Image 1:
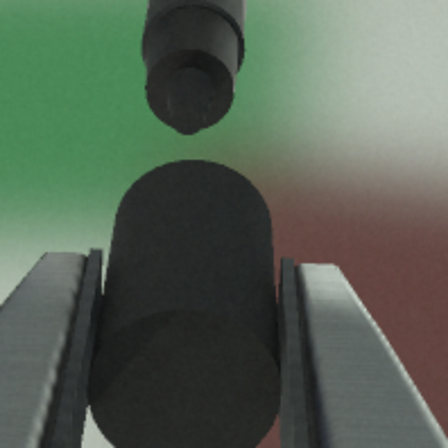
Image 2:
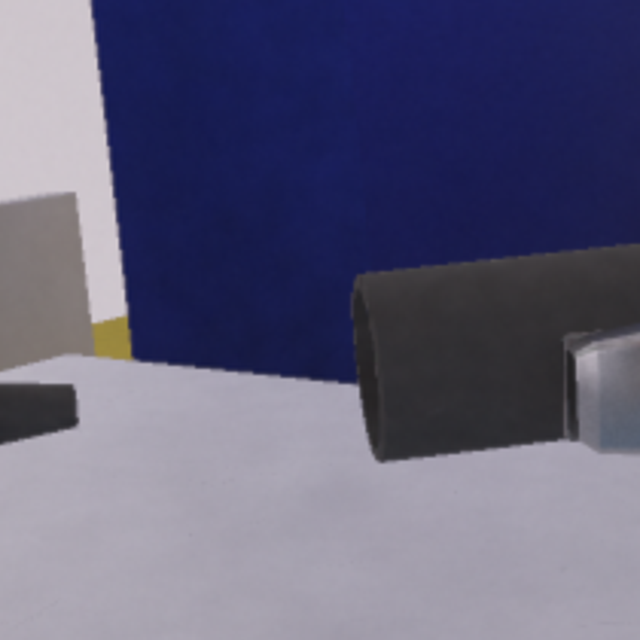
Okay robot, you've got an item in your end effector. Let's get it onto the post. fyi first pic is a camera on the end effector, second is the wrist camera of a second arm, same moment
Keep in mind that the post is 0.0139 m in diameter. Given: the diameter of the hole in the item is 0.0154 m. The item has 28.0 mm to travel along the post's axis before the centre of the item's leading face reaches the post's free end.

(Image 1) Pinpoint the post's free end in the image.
(187, 121)

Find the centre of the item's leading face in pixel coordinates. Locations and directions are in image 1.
(193, 229)

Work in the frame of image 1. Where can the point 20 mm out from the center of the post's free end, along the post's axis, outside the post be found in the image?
(182, 189)

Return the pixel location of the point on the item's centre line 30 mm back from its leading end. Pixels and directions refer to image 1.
(184, 386)

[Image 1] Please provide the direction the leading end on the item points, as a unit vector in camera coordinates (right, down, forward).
[-0.02, -0.34, 0.94]

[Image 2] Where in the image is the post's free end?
(75, 405)

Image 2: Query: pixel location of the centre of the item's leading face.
(366, 369)

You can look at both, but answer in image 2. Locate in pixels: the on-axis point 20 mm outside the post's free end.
(282, 384)

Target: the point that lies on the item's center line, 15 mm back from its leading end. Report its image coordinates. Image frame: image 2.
(519, 351)

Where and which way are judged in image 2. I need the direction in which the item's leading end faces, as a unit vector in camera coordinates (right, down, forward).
[-0.99, 0.11, 0.10]

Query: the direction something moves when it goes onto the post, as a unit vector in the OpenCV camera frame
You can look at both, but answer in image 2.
[-0.99, 0.10, 0.10]

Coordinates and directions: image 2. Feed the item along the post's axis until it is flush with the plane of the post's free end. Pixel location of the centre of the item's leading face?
(73, 399)

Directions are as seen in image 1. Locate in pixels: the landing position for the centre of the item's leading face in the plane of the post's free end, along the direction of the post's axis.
(198, 128)

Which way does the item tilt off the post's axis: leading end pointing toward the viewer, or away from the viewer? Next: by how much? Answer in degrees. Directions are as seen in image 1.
Toward, 0.4 degrees

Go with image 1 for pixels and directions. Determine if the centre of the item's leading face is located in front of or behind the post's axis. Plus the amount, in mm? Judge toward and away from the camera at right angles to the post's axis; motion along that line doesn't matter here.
Behind, 0.9 mm

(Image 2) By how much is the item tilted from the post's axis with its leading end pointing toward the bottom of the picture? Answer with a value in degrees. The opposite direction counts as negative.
0.4
